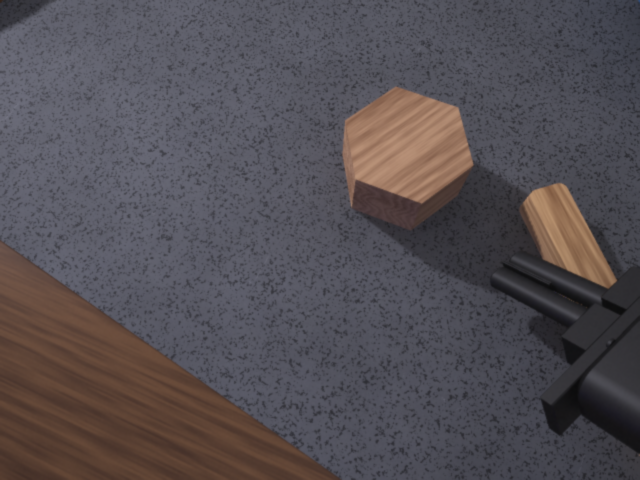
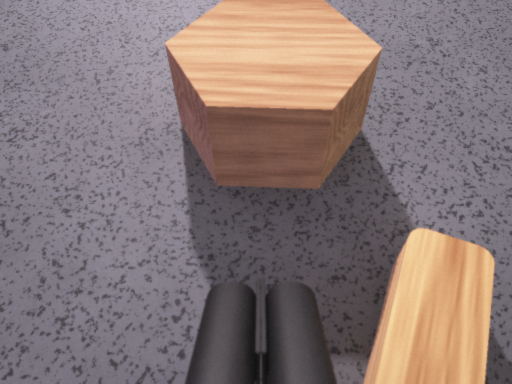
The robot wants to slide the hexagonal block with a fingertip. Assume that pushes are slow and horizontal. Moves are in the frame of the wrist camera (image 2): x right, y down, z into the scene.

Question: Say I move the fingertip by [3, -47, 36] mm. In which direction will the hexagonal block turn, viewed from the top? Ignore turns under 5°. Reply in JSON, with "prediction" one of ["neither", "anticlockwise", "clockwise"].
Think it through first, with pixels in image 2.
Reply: The push goes from [260, 296] to [267, 128].
In image 2, it goes mostly up.
The center of mass is at [271, 89].
The push's line passes through the center of mass.
Pushing up, through the center of mass, slides it with almost no turn.
Answer: {"prediction": "neither"}
